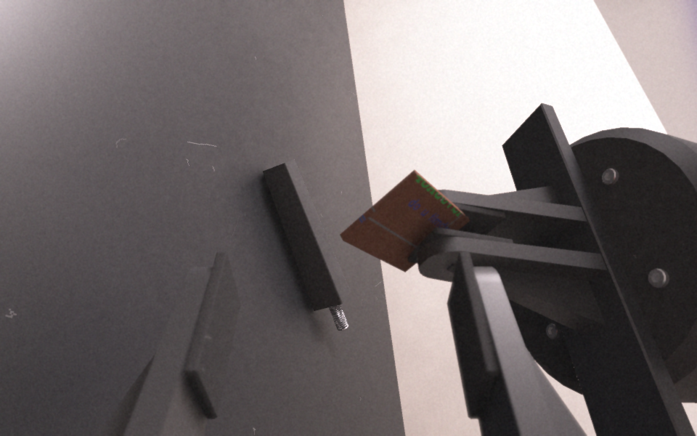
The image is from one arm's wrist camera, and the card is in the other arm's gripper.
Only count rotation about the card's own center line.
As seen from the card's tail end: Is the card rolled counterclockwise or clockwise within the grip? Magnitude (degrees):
clockwise, 20 degrees
